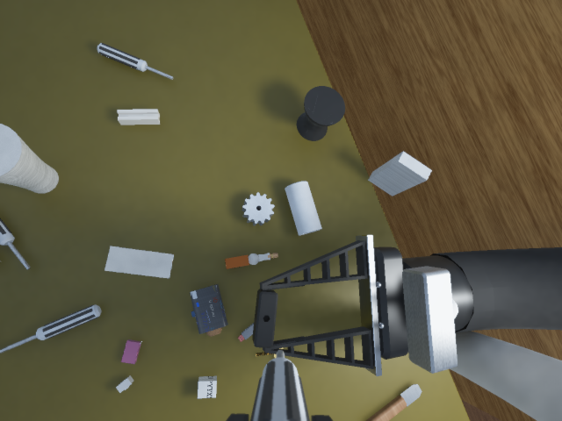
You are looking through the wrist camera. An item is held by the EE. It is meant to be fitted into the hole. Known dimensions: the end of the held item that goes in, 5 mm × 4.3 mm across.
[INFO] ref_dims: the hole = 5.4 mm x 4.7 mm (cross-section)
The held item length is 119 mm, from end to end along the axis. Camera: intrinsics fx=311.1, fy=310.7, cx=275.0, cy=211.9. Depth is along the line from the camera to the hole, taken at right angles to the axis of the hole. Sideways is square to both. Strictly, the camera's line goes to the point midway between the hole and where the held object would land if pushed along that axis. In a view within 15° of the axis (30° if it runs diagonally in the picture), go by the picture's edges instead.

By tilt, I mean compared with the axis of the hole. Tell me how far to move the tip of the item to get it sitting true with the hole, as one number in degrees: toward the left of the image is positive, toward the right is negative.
5.5°
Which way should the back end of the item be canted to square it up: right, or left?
It should be canted right.
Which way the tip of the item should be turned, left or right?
It should be turned to the left.
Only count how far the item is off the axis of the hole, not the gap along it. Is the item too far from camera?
Yes
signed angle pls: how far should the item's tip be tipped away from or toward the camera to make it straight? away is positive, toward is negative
-11.3°
